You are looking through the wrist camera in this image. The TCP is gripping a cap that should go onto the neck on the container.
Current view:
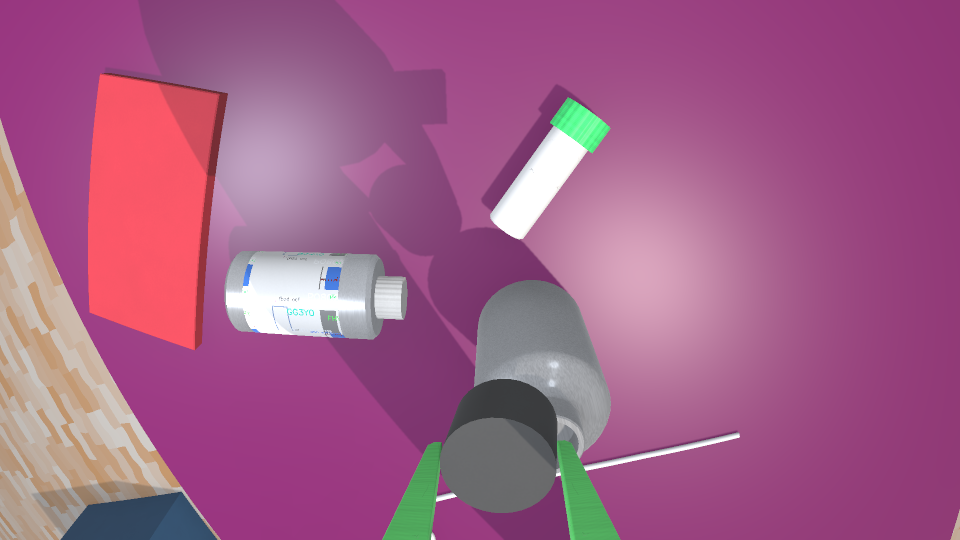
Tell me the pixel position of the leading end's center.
[505, 424]
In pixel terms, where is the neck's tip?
[547, 447]
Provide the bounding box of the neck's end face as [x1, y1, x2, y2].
[510, 416, 583, 474]
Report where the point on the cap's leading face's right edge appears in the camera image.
[557, 422]
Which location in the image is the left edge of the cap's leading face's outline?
[455, 425]
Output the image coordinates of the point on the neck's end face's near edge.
[545, 417]
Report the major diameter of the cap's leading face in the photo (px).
102 px
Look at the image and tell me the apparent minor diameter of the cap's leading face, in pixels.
87 px
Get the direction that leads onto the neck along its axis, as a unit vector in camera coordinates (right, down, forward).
[0.02, -0.32, 0.95]
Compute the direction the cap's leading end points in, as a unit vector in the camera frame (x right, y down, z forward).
[0.14, -0.24, 0.96]
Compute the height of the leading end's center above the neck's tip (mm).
9.9 mm
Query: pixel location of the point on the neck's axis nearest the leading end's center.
[549, 464]
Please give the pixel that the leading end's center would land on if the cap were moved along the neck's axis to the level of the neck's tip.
[505, 407]
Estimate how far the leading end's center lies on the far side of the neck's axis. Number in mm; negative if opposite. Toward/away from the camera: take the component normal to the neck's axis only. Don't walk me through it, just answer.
-18.4
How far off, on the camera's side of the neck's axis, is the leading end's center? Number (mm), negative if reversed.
18.4
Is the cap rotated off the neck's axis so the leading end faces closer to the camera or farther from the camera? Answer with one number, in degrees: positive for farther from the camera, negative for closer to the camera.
6
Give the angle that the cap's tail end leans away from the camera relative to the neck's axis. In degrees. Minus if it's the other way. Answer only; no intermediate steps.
-6
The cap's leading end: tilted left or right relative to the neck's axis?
right
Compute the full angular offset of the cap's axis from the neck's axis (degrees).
8°
